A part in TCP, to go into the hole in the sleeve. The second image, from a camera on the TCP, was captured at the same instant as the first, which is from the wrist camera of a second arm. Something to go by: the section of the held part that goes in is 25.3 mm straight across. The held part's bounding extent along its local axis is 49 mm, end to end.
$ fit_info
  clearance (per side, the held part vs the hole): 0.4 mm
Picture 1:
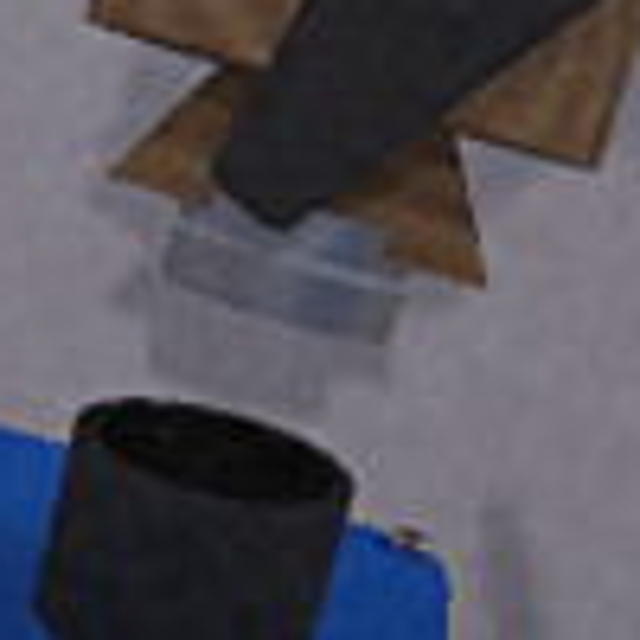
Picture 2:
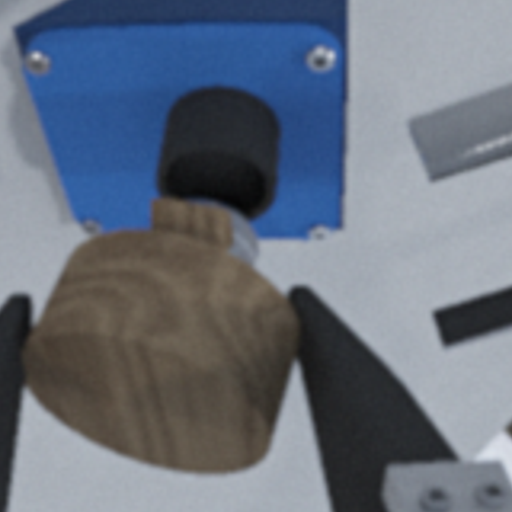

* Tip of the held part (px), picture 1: [273, 309]
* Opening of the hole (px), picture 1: [214, 452]
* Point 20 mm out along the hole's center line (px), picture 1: [259, 275]
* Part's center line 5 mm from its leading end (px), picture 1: [287, 264]
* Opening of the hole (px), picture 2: [215, 187]
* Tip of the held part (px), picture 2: [208, 234]
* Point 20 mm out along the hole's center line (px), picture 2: [207, 251]
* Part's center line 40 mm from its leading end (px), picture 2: [155, 375]
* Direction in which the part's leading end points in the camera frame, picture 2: [0.33, -0.80, 0.51]
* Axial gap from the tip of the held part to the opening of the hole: 16.9 mm
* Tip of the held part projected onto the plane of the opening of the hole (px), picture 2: [216, 181]
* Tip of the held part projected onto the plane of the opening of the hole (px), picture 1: [235, 458]

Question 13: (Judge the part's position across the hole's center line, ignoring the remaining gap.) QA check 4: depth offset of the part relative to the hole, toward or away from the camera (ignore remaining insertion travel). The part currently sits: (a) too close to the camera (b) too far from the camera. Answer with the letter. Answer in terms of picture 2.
a

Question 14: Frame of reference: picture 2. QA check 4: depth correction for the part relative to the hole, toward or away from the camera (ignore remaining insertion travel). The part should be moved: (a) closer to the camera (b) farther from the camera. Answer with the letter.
b

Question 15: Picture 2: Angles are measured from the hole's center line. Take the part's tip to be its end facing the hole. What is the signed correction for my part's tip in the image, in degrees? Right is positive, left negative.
-10°

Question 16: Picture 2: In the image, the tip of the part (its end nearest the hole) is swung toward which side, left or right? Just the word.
right
